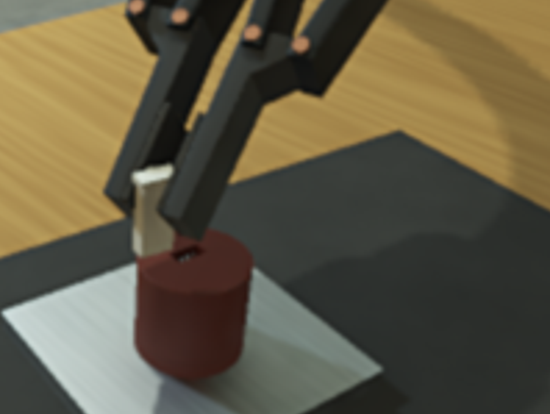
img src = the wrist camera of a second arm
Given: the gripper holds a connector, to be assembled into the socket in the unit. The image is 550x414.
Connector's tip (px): [152, 249]
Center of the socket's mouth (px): [188, 252]
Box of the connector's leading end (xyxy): [133, 241, 172, 258]
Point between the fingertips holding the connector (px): [152, 218]
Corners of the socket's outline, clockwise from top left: [169, 253], [196, 243], [207, 252], [179, 262]
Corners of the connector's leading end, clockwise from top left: [133, 250], [164, 241], [172, 249], [141, 258]
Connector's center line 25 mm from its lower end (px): [156, 176]
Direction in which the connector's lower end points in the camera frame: [-0.05, 0.87, 0.50]
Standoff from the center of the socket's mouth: 12.1 mm
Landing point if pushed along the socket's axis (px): [151, 282]
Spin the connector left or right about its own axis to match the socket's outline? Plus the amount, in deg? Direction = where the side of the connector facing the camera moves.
Hard to tell from this view: somewhere between 8 deg left and 27 deg right. A closer look or another angle would help.
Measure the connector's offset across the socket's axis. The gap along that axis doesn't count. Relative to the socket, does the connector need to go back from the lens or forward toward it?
Back from the lens, 16.9 mm.
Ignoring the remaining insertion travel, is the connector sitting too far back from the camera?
No.
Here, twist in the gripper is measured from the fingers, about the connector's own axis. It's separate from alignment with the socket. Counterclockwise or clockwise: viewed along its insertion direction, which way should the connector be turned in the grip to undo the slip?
It should be turned counterclockwise in the grip.
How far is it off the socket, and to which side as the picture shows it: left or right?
10.9 mm to the left
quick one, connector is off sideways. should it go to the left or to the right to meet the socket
to the right
